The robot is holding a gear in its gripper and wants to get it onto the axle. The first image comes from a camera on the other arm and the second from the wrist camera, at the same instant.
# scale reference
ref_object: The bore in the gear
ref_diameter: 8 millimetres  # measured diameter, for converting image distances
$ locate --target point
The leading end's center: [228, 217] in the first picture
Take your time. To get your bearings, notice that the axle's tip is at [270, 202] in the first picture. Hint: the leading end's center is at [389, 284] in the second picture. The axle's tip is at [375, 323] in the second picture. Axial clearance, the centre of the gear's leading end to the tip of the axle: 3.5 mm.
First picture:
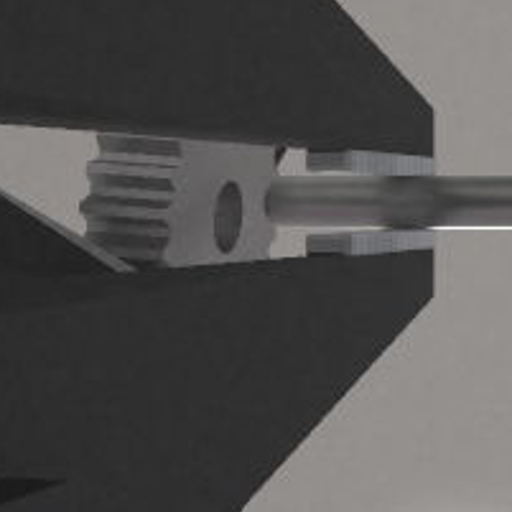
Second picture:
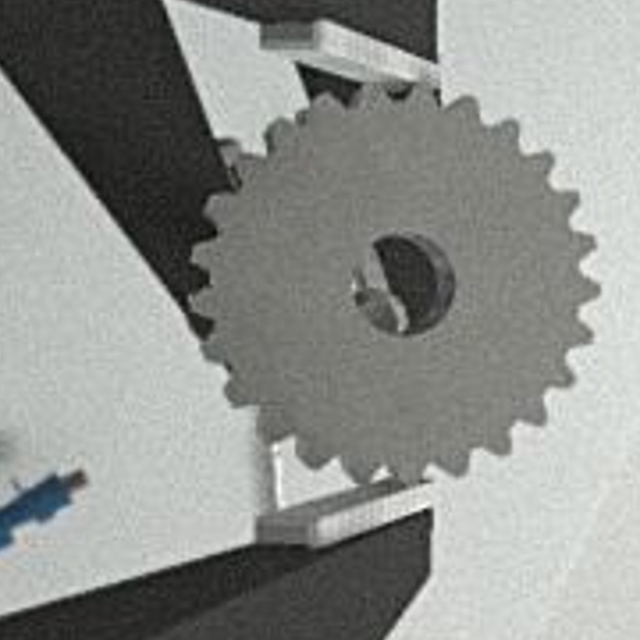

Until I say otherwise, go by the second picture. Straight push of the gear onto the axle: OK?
Not yet. Swing the gear's tail end 5 degrees to the right, pivoting on its leading end. Move the gear 3.3 mm toward the bottom of the picture. Then push it straight on.
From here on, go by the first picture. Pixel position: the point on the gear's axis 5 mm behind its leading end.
[183, 213]
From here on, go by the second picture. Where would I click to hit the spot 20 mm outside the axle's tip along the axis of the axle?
[436, 330]
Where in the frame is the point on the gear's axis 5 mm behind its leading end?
[398, 284]
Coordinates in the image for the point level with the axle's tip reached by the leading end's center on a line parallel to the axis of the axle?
[379, 284]
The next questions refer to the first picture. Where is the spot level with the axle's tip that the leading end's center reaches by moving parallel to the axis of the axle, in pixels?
[260, 217]
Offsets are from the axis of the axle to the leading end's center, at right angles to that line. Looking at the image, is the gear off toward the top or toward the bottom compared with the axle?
It's off toward the bottom of the image.
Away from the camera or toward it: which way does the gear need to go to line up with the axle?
away
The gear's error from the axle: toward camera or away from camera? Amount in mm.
Toward camera, 2.9 mm.
